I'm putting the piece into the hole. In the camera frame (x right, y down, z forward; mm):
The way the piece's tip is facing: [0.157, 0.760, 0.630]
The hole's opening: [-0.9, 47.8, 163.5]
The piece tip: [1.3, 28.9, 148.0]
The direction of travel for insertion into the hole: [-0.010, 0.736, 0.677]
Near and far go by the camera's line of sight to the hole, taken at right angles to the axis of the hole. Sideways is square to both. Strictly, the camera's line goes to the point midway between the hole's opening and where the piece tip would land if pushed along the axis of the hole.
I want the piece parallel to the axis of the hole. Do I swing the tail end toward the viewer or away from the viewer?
Toward

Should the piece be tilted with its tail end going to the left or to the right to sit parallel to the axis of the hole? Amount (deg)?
Right, 10 degrees

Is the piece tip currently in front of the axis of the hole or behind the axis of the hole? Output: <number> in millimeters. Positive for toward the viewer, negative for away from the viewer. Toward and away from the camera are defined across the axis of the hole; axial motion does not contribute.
-1.5

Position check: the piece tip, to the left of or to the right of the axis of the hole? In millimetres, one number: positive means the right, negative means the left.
1.9
